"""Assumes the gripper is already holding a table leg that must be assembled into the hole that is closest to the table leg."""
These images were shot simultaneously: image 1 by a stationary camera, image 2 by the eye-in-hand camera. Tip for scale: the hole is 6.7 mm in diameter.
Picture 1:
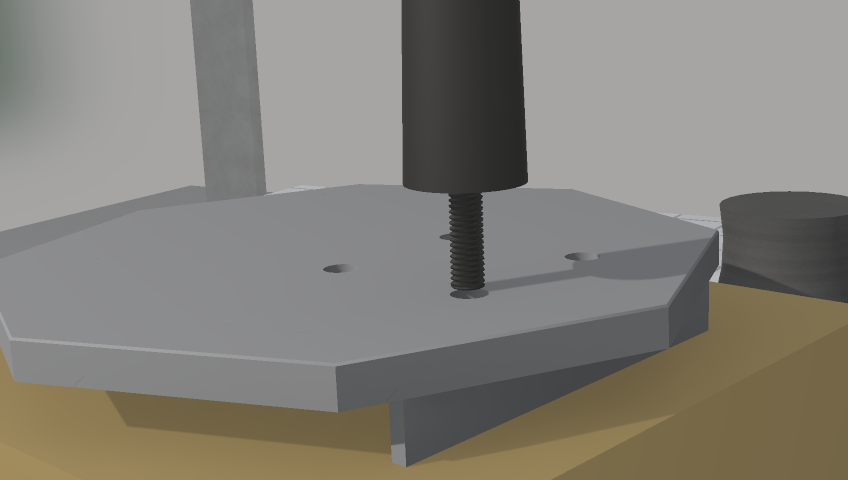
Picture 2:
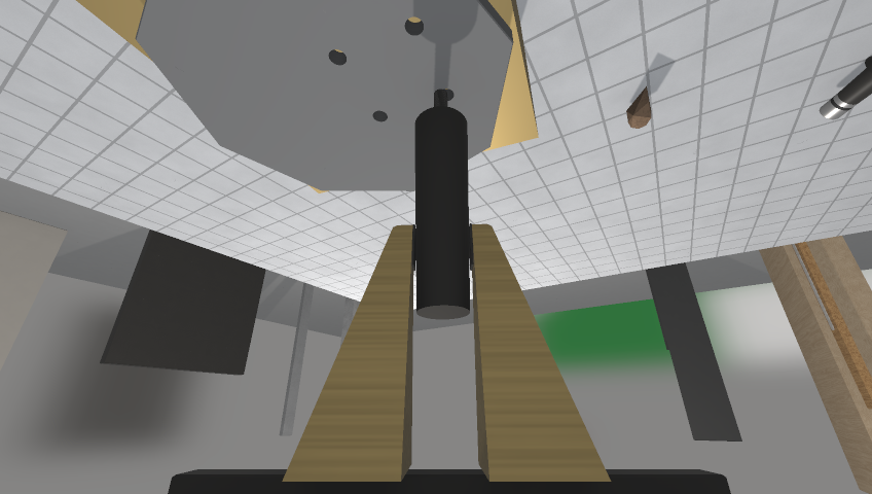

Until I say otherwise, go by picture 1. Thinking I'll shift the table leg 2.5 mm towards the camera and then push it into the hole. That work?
Yes. It's already straight, so go ahead.
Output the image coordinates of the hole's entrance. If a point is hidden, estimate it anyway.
[469, 293]
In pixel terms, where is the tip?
[468, 286]
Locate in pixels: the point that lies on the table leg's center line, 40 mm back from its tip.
[461, 49]
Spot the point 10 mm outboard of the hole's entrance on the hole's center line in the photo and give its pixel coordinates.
[467, 235]
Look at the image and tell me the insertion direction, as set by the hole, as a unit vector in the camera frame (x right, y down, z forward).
[0.04, 0.98, 0.22]
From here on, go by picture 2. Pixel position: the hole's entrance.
[446, 95]
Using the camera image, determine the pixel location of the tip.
[440, 94]
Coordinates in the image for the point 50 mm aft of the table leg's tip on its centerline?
[441, 194]
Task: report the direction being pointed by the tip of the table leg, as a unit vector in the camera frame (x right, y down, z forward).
[0.00, -0.90, 0.43]
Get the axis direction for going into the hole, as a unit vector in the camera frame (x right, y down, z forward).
[0.00, -0.91, 0.42]
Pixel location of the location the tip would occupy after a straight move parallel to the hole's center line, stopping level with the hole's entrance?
[440, 93]
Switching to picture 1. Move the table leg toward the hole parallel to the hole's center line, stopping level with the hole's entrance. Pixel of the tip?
[468, 289]
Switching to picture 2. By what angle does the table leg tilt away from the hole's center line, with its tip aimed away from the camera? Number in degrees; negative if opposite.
1
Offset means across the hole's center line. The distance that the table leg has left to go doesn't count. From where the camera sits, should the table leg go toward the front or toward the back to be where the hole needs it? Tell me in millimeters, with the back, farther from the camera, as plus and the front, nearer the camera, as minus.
+1.0 mm
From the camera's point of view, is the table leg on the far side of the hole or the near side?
The near side
